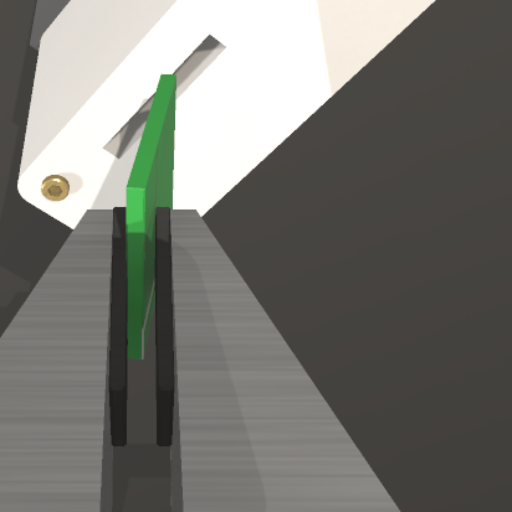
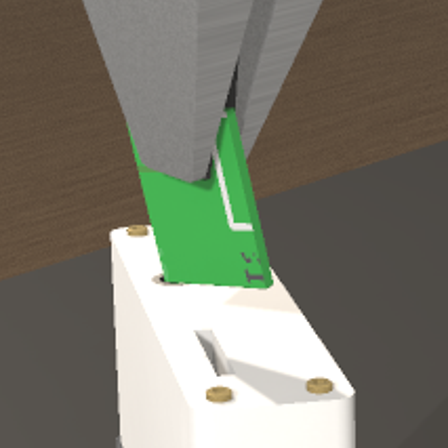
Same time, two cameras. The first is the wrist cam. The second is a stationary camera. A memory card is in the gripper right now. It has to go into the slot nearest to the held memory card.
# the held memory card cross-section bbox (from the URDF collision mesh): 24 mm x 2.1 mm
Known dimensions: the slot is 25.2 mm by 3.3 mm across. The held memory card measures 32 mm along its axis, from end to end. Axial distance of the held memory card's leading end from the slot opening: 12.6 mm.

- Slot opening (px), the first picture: [162, 99]
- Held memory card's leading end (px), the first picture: [166, 153]
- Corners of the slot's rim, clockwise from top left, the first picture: [209, 34], [226, 47], [119, 159], [102, 148]
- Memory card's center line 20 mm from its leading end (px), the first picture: [148, 226]
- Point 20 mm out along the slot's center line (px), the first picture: [163, 178]
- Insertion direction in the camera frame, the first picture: [0.00, -0.68, 0.73]
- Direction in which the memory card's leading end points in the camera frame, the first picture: [0.14, -0.57, 0.81]
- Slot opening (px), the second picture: [214, 351]
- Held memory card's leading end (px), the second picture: [218, 283]
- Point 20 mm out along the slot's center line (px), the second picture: [210, 243]
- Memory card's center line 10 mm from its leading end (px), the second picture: [206, 230]
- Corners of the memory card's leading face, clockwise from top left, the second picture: [165, 282], [173, 278], [274, 285], [266, 289]
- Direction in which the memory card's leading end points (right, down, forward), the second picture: [0.23, 0.93, 0.29]
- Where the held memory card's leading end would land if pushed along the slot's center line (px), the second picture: [220, 352]
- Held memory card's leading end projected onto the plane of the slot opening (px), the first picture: [165, 105]

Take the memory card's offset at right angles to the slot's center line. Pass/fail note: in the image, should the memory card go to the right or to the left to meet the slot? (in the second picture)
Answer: To the left

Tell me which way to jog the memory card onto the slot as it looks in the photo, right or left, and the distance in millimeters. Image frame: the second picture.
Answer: Left, 1 millimeter

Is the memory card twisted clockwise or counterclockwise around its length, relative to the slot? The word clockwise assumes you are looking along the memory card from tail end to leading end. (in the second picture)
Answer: Counterclockwise

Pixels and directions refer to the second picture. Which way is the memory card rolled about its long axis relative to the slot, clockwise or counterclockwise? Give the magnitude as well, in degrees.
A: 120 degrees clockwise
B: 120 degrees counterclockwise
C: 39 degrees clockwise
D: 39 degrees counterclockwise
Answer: D
